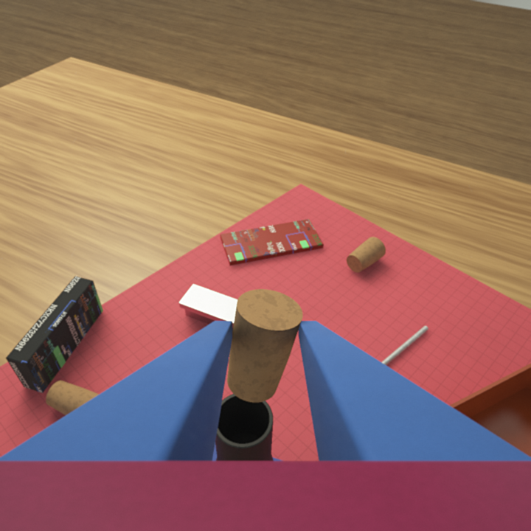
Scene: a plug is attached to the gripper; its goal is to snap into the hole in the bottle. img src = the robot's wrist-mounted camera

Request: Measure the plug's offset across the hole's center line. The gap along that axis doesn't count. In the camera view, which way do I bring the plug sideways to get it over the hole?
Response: To the left

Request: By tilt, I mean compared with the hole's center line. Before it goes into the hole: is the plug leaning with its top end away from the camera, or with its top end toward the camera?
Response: away

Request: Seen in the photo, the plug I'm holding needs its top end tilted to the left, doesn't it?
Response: Yes
